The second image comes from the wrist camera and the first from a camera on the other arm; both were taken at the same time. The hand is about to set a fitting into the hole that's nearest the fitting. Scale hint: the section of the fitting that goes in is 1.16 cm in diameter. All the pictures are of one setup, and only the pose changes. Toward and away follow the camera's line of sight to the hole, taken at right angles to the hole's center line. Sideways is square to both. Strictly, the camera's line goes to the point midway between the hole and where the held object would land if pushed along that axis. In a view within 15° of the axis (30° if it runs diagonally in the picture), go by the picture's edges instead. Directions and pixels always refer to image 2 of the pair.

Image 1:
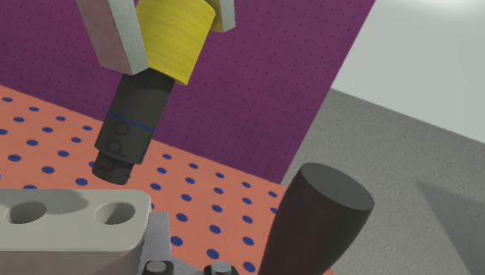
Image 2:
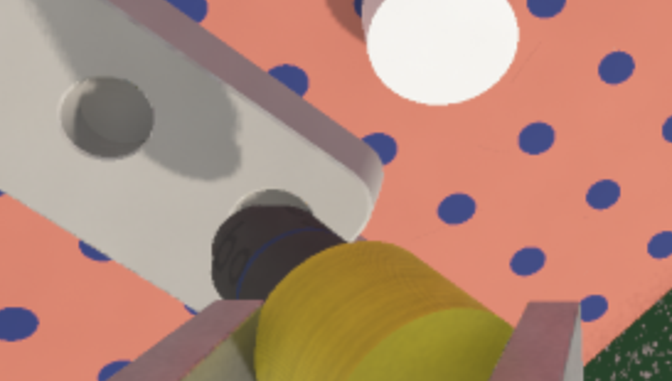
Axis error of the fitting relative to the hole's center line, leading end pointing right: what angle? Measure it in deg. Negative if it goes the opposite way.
-25
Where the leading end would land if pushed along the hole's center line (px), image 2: (271, 214)

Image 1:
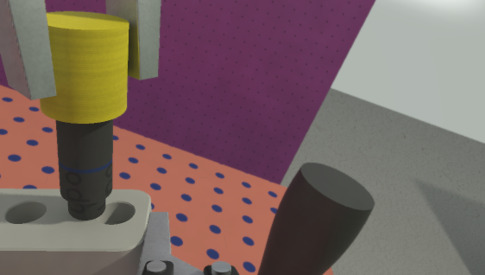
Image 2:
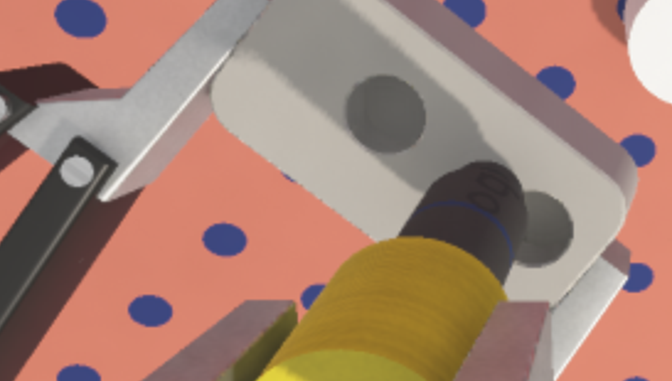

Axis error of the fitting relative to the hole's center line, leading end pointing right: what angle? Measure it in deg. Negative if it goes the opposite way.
-1

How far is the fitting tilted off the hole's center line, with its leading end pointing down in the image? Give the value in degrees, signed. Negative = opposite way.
-6
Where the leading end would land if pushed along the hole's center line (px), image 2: (488, 191)

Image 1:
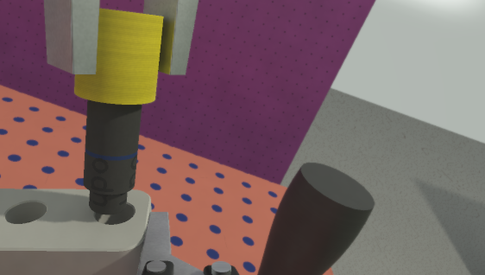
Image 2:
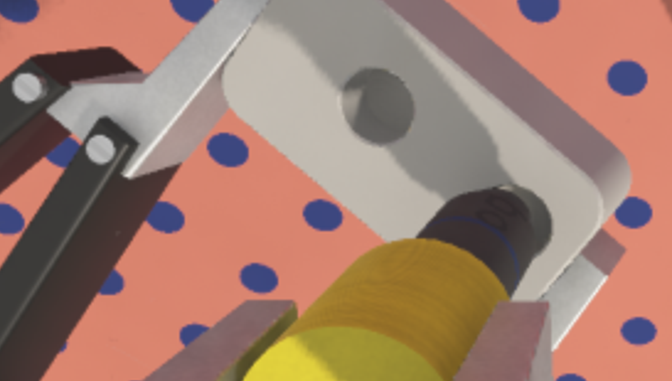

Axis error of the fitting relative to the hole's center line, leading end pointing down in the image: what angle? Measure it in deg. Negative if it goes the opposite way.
-6

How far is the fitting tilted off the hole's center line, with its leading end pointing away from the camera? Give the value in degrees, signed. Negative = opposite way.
7
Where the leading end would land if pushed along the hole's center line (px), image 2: (502, 216)
